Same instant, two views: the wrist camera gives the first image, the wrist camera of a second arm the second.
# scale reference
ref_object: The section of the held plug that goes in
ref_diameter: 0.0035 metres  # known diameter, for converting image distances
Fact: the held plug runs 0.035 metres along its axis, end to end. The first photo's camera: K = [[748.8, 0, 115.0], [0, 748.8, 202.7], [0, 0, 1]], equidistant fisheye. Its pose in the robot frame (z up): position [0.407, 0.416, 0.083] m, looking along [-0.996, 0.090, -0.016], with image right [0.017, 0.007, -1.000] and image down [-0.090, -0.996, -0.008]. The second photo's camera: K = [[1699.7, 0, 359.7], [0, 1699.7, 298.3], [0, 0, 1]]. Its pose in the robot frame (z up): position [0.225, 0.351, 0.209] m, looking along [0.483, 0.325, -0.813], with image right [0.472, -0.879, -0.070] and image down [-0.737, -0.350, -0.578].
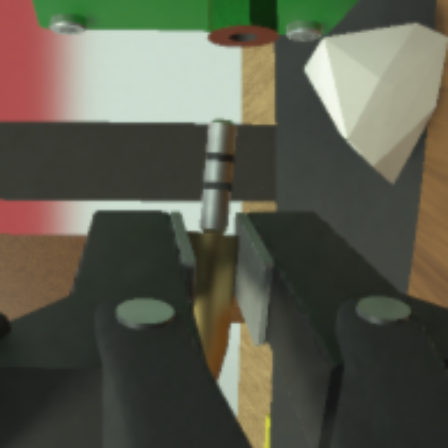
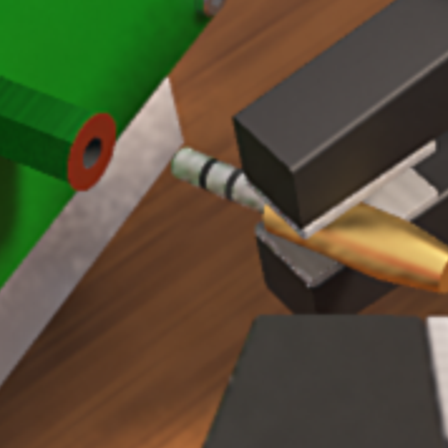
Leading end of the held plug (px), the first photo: (223, 120)
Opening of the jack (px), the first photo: (243, 37)
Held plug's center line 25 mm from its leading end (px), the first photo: (204, 321)
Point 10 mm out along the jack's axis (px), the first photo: (245, 112)
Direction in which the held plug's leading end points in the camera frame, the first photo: [0.10, -1.00, 0.01]
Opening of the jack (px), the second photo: (92, 152)
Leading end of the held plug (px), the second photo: (178, 161)
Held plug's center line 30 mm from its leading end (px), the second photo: (409, 256)
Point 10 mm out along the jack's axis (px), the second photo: (167, 181)
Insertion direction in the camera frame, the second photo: [-0.88, -0.35, 0.32]
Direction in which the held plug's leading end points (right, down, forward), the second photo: [-0.83, -0.36, 0.43]
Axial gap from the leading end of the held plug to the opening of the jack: 11.4 mm
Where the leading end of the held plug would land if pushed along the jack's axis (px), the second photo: (92, 128)
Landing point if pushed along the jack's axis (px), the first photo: (221, 33)
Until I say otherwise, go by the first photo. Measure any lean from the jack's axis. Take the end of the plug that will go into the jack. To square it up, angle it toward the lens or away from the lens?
Away from the lens
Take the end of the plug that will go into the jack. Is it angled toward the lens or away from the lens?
Toward the lens
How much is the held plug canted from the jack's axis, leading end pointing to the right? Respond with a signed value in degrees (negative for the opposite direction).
5.7
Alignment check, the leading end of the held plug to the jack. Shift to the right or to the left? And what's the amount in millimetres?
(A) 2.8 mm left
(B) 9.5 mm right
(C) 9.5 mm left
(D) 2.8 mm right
D
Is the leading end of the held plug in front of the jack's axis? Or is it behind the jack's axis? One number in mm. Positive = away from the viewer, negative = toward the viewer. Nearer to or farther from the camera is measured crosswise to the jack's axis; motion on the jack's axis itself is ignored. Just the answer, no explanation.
-1.6
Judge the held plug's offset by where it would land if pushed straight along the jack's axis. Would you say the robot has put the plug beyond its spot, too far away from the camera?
No
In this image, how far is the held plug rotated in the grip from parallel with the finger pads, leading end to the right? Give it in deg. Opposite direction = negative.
5.0
